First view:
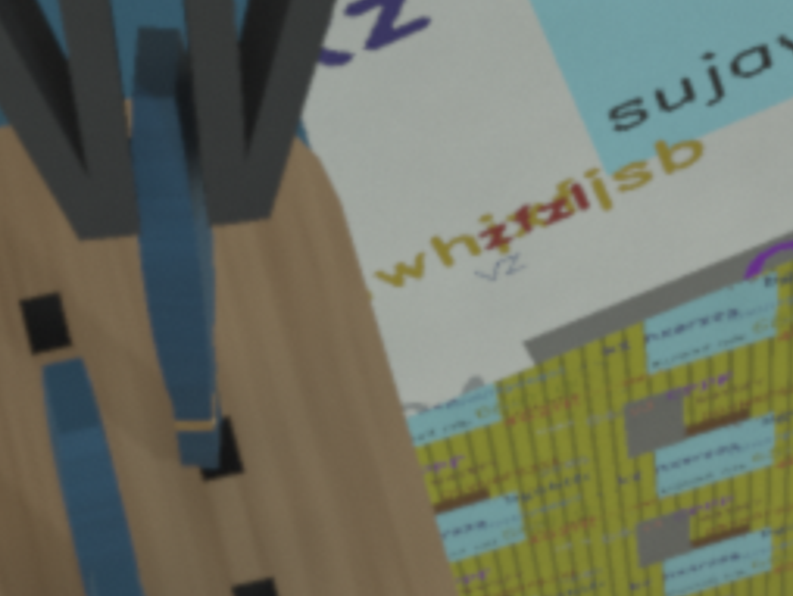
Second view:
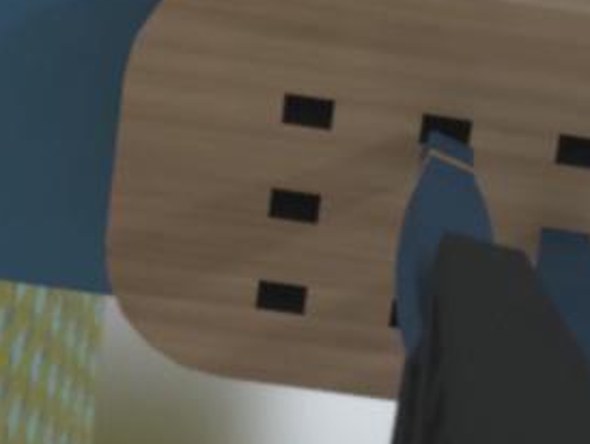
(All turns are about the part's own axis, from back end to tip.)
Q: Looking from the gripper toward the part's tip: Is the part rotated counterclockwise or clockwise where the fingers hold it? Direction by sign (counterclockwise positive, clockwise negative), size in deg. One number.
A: -10

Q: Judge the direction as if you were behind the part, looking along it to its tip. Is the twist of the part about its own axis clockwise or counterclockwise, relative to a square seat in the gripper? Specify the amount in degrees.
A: Clockwise, 10°

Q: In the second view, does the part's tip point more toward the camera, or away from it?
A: Away

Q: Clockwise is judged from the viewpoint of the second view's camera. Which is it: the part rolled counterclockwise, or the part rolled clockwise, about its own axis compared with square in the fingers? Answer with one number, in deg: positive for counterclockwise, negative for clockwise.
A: -10
